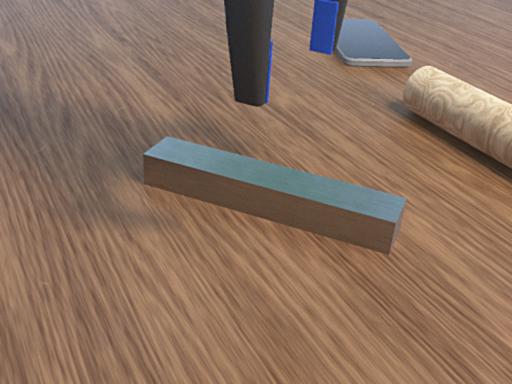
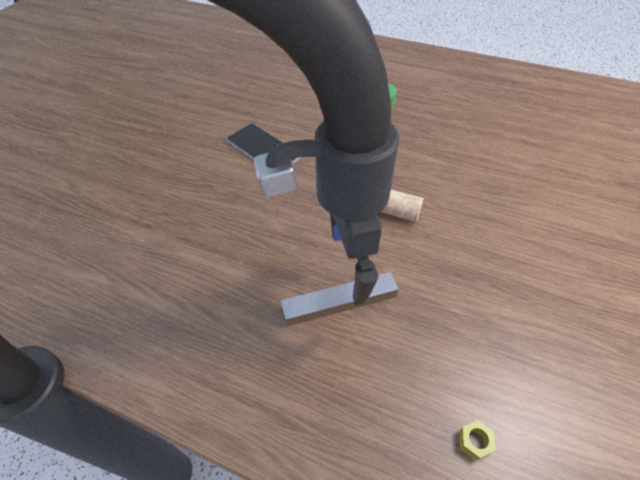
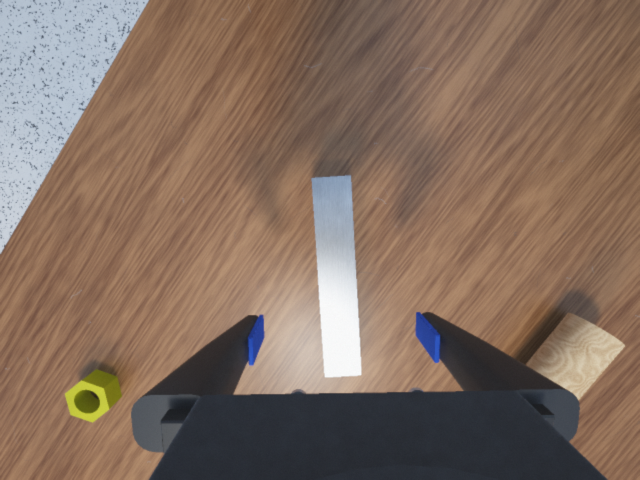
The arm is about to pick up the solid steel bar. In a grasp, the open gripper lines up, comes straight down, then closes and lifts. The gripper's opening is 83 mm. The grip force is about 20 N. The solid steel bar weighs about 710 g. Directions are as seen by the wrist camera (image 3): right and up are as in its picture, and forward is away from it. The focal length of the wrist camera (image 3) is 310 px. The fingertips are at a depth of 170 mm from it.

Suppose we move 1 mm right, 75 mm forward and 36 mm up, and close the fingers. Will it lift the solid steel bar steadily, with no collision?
Yes

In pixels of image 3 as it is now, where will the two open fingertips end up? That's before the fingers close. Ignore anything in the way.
(282, 254) and (387, 252)
